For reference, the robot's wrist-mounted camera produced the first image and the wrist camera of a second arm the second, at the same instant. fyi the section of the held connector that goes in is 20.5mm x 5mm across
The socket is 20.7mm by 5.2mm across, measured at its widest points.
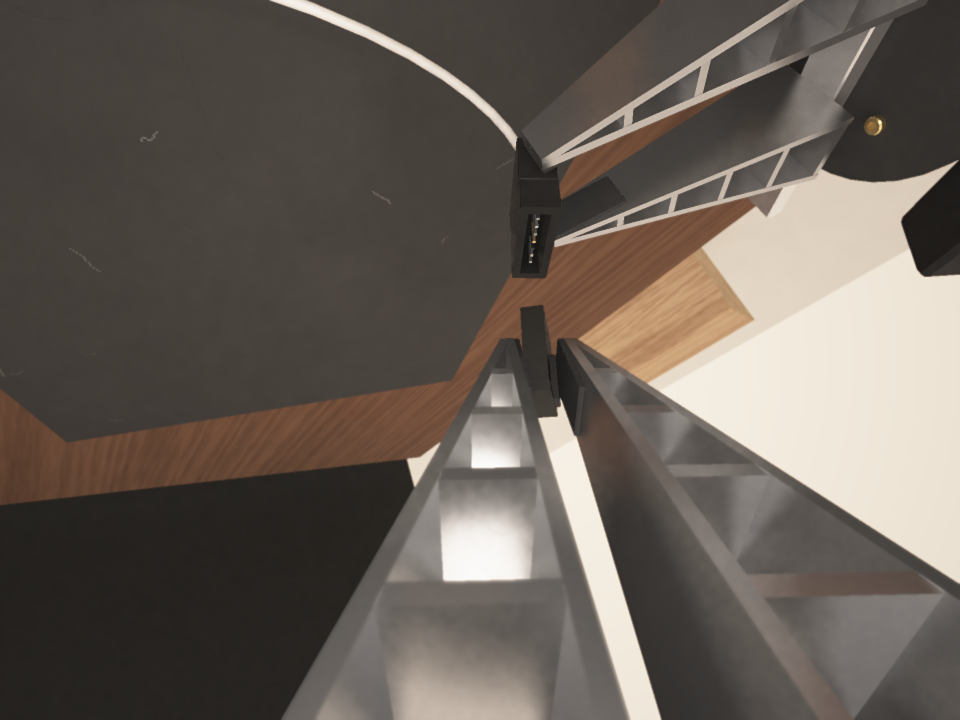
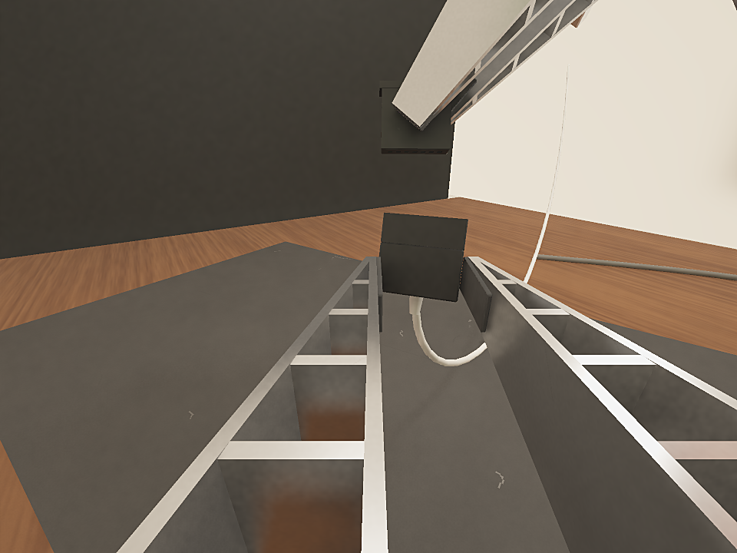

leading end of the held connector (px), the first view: (536, 326)
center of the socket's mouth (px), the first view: (534, 246)
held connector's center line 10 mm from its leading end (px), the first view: (539, 365)
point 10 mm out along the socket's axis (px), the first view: (536, 279)
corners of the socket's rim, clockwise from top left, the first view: (528, 214), (551, 214), (539, 273), (519, 273)
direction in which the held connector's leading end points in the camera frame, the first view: [-0.02, -0.93, 0.37]
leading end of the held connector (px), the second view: (414, 151)
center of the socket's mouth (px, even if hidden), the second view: (426, 217)
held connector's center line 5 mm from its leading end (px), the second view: (415, 135)
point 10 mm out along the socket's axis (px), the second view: (430, 184)
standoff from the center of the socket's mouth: 19.4 mm
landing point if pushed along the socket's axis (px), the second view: (407, 216)
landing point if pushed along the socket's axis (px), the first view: (532, 262)
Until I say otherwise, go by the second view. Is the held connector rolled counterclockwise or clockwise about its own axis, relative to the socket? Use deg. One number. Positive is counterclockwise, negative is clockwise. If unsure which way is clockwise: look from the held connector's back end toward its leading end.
14
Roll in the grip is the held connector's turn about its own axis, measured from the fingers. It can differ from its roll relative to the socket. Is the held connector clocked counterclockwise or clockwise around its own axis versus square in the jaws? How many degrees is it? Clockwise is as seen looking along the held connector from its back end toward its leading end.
14° counterclockwise
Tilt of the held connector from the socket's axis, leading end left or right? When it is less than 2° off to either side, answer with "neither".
right
